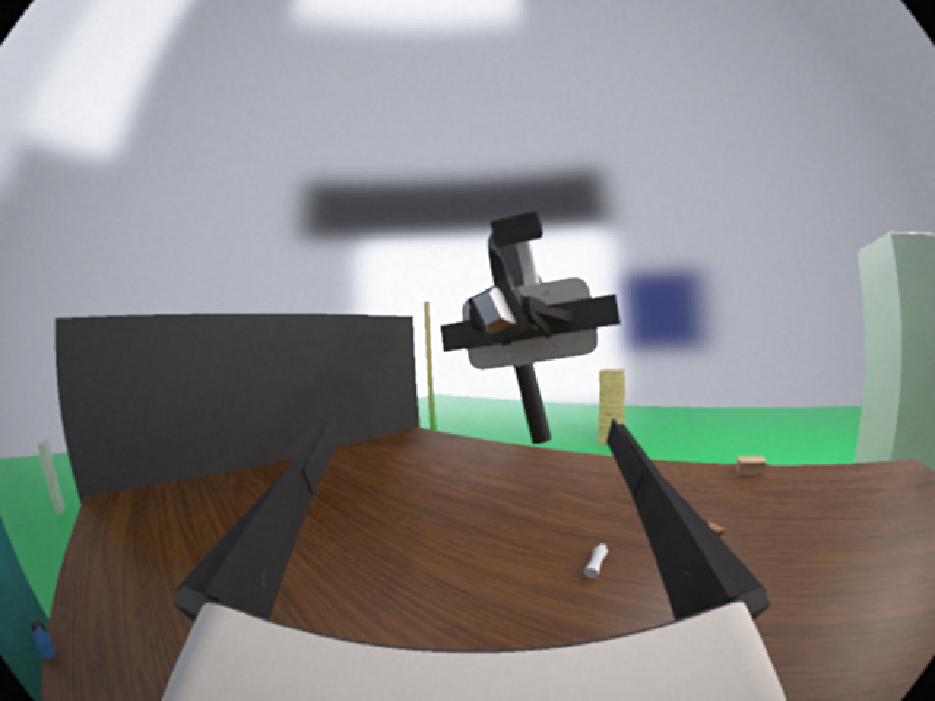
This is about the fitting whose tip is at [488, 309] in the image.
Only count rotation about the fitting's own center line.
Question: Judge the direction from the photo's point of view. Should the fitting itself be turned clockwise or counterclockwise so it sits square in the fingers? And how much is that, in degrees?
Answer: clockwise, 17°
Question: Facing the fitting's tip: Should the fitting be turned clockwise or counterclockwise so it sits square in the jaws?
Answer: clockwise
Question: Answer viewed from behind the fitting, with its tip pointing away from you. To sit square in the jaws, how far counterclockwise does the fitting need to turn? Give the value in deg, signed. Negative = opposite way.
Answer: 17
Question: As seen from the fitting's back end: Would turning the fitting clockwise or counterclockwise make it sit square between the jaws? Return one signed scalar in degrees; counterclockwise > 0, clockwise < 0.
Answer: 17
